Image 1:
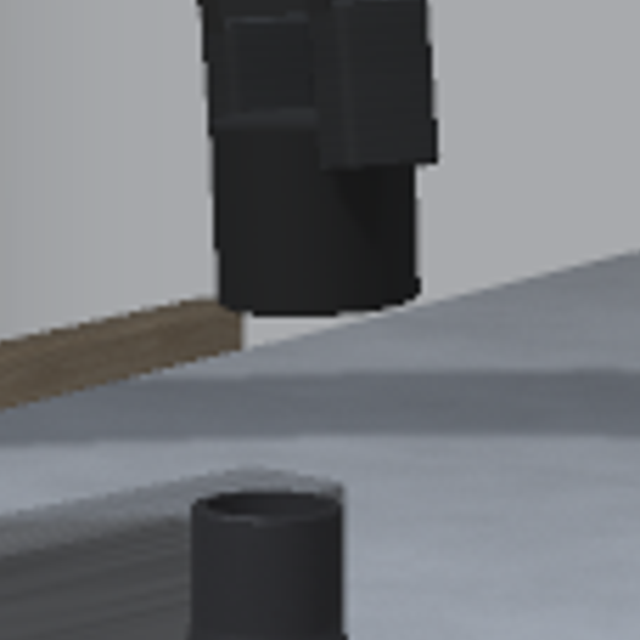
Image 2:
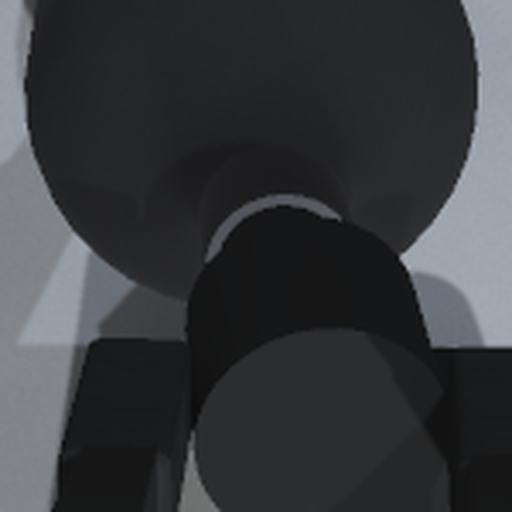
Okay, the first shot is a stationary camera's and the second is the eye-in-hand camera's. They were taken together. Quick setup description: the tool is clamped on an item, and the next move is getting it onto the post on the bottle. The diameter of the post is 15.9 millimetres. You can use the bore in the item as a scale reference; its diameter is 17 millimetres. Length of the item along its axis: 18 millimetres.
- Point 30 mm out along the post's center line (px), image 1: (270, 209)
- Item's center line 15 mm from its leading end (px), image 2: (319, 416)
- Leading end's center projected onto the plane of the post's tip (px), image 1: (316, 501)
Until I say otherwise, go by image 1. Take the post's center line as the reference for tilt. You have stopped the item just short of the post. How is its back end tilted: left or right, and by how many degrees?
Left, 3°
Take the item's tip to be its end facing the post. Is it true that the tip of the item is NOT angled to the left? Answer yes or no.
yes
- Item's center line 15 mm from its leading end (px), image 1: (312, 151)
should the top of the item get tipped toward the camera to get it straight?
no
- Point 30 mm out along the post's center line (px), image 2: (308, 426)
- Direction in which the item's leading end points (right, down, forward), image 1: [0.05, 0.97, 0.22]
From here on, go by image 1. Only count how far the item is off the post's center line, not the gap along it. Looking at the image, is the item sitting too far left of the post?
No
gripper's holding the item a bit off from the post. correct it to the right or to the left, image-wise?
to the left
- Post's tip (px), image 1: (268, 504)
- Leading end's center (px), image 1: (318, 299)
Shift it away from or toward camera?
Toward
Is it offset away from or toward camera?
Away
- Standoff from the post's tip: 2.07 cm
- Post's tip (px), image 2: (282, 264)
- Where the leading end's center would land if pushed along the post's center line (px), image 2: (284, 216)
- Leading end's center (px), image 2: (301, 317)
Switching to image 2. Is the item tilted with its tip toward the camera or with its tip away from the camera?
It's tilted 4° with its tip toward the camera.
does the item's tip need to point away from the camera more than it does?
yes
